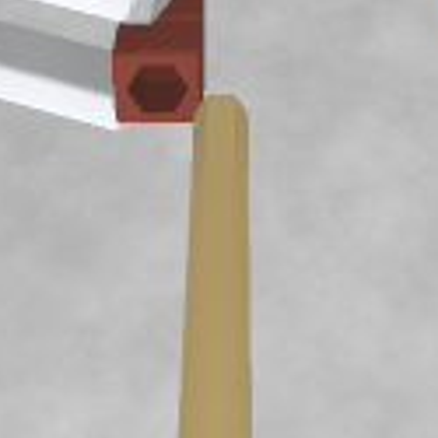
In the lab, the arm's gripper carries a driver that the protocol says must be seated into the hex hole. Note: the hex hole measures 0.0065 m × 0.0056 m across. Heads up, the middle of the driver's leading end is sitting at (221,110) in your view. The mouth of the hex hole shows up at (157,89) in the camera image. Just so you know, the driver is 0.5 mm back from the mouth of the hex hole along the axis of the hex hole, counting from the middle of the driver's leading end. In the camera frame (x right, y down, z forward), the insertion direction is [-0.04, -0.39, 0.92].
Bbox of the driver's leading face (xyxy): [195, 92, 246, 128]
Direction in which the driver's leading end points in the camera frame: [-0.02, -0.54, 0.84]
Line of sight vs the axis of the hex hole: 28.6 degrees
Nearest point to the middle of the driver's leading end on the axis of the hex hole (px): (157,91)
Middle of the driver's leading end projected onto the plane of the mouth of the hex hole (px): (221,108)
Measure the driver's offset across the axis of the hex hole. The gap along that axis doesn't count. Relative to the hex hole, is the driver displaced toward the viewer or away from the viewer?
Away from the viewer
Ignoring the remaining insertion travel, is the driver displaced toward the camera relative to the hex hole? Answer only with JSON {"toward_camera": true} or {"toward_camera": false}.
{"toward_camera": false}
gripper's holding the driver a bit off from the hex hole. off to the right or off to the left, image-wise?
to the right
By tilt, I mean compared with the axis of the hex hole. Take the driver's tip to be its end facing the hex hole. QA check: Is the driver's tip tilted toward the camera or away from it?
The tip is tilted 9.8° toward the camera.
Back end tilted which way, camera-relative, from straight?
Away from the camera.
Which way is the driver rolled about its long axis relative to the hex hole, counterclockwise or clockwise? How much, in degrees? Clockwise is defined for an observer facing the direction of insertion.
Counterclockwise, 0.1 degrees
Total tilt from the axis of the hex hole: 9.8 degrees
